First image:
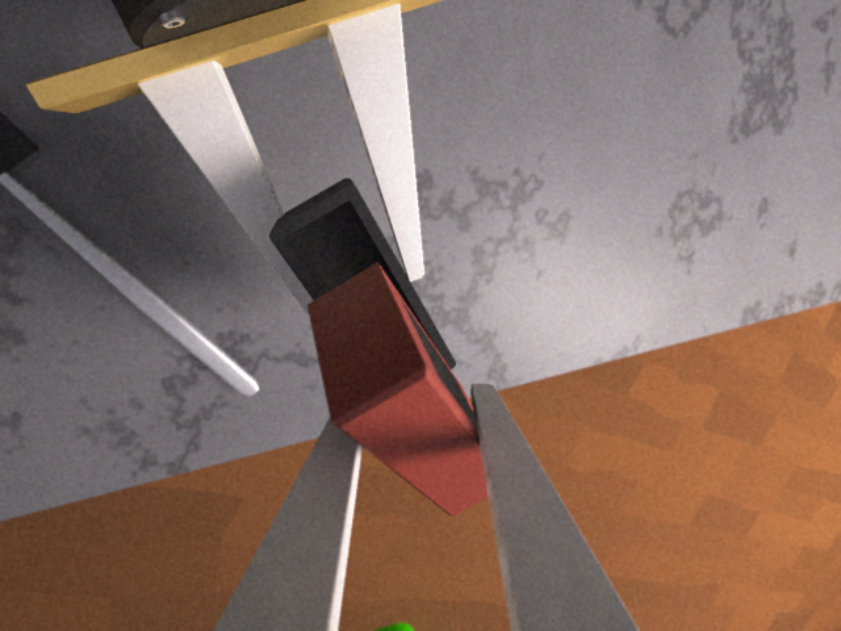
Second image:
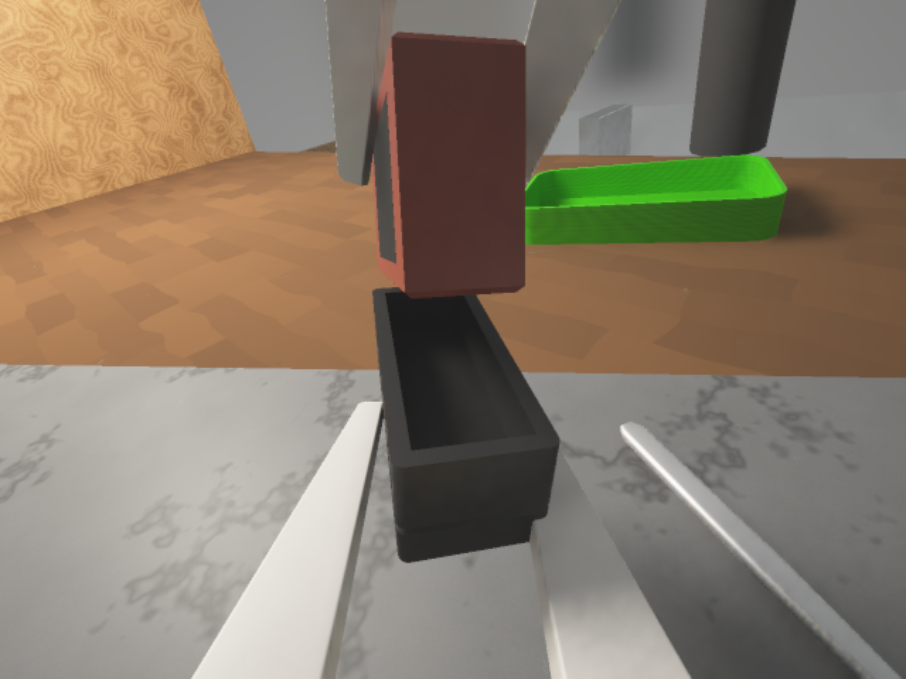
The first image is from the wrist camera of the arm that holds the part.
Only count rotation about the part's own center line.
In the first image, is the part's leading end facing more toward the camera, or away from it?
Away
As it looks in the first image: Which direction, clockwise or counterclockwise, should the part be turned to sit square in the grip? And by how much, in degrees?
Clockwise, 24°
